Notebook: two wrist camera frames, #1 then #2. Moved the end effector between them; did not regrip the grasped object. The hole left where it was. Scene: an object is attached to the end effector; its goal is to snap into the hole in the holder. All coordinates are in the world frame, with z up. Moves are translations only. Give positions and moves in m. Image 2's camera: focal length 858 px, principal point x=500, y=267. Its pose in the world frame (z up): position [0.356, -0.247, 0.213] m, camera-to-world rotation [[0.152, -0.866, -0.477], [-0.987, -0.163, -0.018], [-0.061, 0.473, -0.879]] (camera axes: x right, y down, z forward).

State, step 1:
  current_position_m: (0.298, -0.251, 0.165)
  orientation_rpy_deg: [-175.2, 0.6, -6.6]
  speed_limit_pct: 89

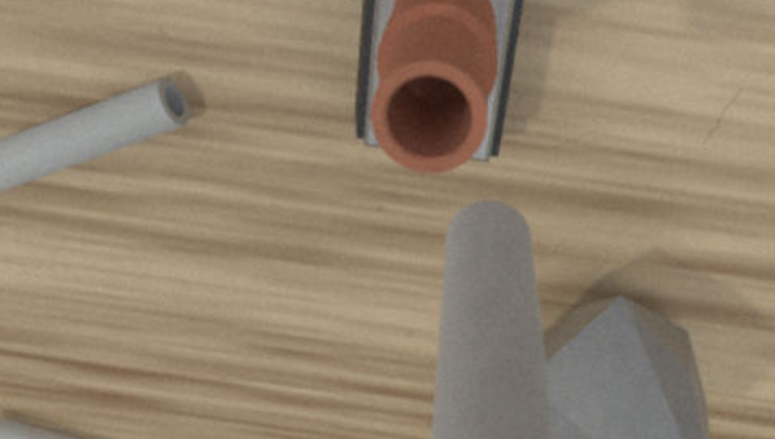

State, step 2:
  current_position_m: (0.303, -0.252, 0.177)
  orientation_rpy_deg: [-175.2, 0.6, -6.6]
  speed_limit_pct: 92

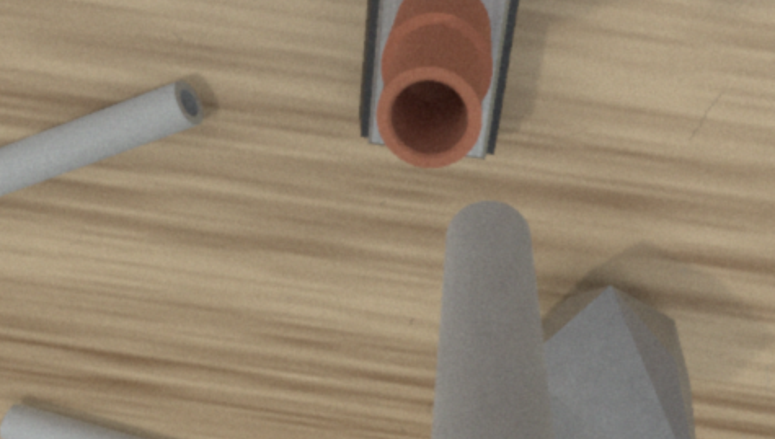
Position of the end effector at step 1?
(0.298, -0.251, 0.165)
